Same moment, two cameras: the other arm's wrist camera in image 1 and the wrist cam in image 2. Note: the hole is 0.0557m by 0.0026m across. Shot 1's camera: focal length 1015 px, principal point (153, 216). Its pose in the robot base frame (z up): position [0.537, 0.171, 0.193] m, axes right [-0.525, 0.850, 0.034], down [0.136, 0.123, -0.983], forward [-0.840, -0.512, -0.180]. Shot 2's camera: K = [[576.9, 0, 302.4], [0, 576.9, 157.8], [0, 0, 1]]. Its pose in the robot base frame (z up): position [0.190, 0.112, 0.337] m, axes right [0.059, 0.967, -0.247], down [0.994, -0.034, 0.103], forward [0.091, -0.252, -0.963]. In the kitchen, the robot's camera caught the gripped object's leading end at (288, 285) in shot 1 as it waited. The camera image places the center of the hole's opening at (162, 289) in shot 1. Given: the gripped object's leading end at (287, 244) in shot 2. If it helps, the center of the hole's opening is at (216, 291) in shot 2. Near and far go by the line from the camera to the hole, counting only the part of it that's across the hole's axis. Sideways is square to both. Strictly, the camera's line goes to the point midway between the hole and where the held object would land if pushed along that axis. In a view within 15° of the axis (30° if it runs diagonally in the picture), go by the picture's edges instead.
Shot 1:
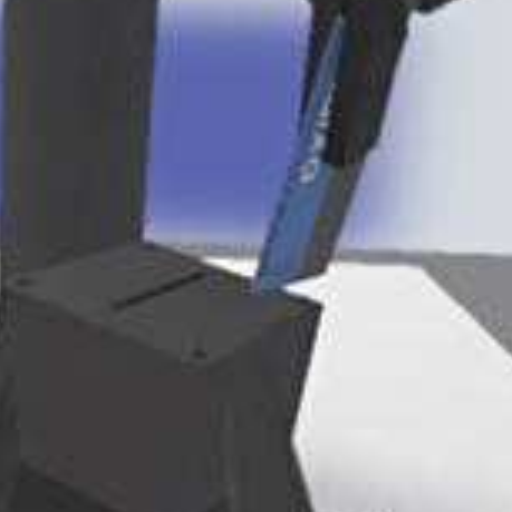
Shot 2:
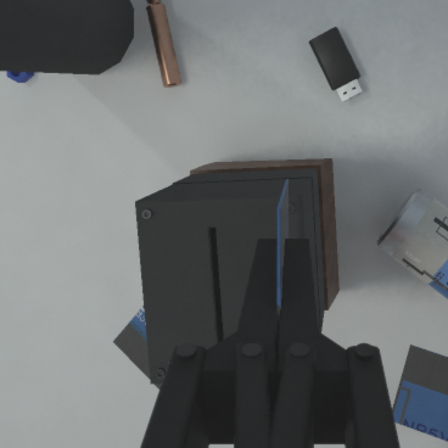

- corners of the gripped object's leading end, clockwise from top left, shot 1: (248, 297), (322, 275), (324, 276), (250, 298)
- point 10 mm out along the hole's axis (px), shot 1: (168, 259)
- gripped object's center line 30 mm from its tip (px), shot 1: (317, 198)
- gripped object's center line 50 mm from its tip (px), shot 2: (283, 276)
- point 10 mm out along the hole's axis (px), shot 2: (211, 299)
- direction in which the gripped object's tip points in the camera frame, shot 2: [0.00, -0.05, 1.00]
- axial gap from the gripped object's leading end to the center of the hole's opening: 8 mm
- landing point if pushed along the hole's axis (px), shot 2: (289, 240)
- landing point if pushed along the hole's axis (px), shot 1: (283, 308)

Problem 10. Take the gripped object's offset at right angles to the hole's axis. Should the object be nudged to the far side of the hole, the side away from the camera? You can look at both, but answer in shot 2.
Yes

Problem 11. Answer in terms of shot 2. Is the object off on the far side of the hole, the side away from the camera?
No

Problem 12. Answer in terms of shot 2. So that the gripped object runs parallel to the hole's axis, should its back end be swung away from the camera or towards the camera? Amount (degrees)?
away, 5°

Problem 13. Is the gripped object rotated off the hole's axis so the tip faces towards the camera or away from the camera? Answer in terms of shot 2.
away

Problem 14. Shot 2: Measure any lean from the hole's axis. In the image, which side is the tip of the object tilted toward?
Left

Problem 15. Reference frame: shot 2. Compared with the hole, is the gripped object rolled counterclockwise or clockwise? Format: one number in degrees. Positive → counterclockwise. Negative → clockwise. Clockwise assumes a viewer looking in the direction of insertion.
-3

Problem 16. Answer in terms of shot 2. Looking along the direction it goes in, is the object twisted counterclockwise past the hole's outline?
No.

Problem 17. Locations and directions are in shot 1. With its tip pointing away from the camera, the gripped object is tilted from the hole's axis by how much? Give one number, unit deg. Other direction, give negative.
0
